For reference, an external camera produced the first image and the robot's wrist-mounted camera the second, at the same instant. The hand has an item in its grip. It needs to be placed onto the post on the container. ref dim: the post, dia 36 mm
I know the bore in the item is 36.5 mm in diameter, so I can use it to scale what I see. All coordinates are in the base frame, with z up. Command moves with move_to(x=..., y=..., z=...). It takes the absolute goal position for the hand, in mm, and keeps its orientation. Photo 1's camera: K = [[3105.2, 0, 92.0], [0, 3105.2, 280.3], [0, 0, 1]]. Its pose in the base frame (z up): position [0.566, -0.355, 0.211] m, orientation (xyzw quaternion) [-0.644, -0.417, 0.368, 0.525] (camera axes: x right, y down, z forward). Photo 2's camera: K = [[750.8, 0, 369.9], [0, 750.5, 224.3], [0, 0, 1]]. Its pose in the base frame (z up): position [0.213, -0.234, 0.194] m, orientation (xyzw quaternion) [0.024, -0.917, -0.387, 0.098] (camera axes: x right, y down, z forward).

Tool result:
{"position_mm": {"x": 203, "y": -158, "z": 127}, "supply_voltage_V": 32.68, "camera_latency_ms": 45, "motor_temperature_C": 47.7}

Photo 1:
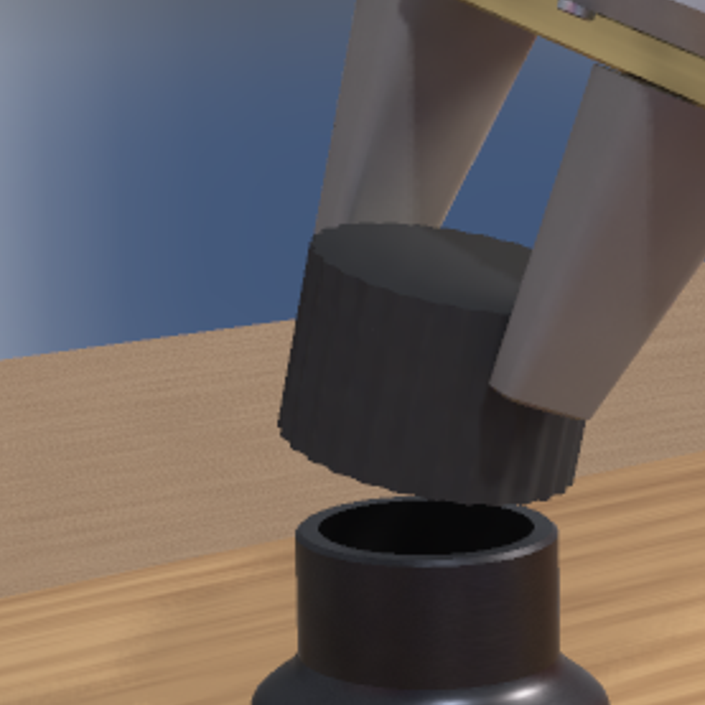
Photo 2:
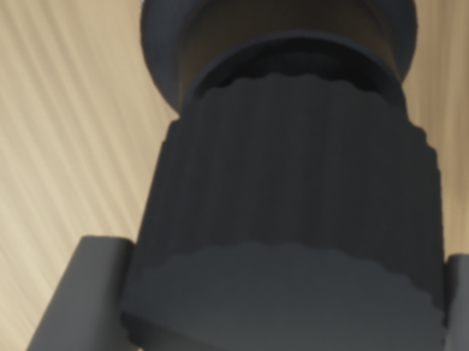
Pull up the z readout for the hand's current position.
127 mm
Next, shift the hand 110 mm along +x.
move_to(x=313, y=-158, z=127)
